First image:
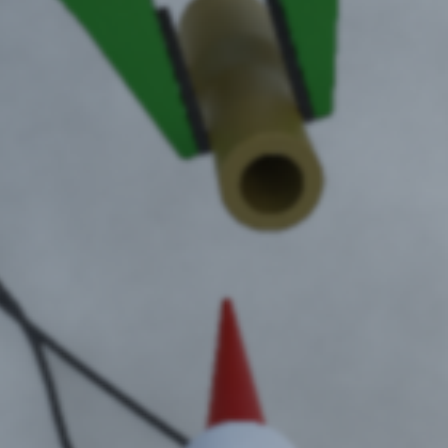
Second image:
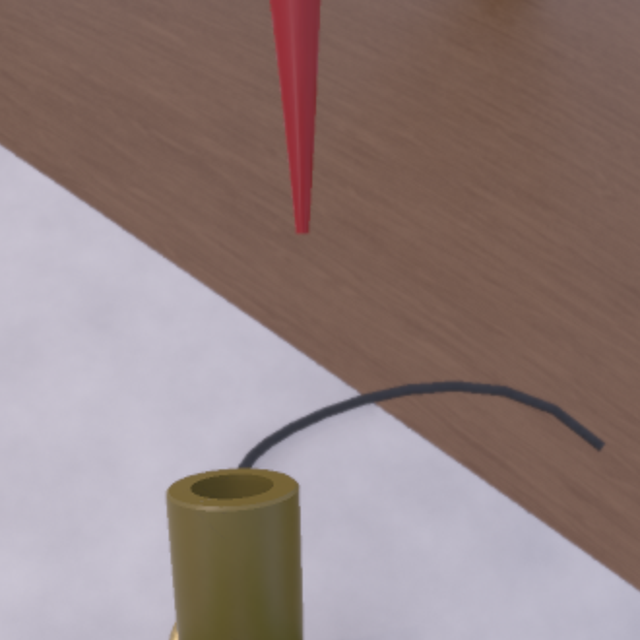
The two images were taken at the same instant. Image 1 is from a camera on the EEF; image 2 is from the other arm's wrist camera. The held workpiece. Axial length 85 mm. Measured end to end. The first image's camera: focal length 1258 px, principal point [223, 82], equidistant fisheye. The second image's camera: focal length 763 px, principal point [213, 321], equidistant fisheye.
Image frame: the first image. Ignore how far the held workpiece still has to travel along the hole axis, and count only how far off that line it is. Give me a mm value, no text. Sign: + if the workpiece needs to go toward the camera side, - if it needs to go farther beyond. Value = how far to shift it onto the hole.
3.5
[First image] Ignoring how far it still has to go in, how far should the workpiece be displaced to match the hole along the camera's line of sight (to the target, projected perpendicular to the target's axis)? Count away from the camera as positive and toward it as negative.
-3.5 mm
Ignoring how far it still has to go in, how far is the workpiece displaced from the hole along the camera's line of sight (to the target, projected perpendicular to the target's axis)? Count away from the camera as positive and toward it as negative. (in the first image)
+3.5 mm
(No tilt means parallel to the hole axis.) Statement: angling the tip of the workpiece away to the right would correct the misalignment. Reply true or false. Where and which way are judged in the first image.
false
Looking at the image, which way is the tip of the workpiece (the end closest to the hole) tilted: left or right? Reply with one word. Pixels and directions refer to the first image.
right
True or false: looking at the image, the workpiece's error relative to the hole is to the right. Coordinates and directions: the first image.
False
